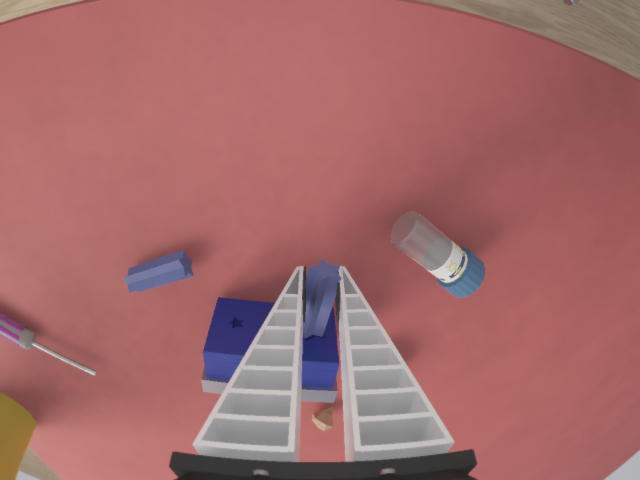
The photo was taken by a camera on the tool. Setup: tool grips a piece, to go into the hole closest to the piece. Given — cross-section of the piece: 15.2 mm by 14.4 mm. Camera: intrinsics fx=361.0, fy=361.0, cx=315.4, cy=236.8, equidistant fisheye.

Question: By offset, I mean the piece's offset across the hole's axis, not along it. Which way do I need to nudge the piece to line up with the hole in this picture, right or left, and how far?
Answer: Right, 0.9 mm

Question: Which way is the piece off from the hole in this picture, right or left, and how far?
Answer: Left, 0.9 mm

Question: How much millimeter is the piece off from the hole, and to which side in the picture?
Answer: 0.9 mm to the left

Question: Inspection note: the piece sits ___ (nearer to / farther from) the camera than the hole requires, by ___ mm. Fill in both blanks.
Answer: Nearer to, 4.2 mm

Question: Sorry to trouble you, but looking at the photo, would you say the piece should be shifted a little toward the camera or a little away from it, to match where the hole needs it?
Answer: away

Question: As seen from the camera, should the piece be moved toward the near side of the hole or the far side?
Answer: far

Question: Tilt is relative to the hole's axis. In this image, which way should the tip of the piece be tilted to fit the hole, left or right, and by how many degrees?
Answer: Right, 5 degrees

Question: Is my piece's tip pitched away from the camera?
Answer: Yes.

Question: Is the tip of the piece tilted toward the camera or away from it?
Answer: away

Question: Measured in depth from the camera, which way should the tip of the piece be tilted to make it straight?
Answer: Toward the camera
